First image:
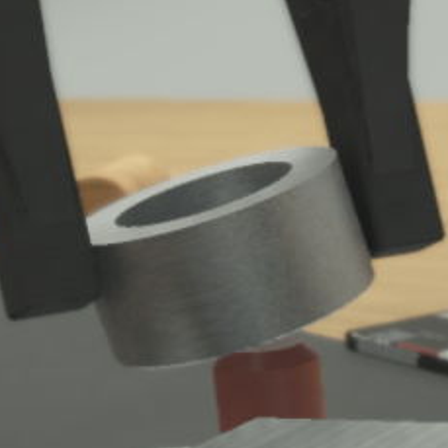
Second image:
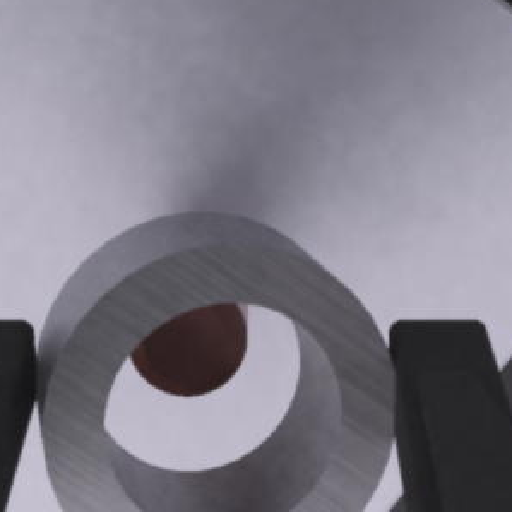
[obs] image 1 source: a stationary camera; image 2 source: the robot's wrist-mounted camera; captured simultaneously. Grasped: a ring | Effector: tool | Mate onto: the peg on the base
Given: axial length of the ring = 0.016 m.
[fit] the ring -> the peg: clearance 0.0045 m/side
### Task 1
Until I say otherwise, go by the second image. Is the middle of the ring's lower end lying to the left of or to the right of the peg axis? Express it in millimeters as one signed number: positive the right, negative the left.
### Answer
1.5
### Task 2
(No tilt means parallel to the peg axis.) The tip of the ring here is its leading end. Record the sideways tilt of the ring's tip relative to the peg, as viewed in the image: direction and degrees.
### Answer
Left, 12°
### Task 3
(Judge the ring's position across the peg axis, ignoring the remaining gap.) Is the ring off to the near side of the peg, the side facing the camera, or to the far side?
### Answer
far
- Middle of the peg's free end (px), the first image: (263, 344)
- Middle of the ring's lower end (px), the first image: (245, 314)
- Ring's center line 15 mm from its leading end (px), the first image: (205, 198)
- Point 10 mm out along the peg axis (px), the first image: (254, 263)
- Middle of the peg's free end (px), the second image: (185, 343)
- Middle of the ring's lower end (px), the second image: (196, 368)
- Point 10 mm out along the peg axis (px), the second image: (180, 371)
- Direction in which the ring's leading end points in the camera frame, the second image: [-0.22, -0.11, 0.97]
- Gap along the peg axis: 3.7 mm
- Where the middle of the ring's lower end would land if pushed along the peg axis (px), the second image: (198, 358)
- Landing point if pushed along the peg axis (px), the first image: (249, 344)
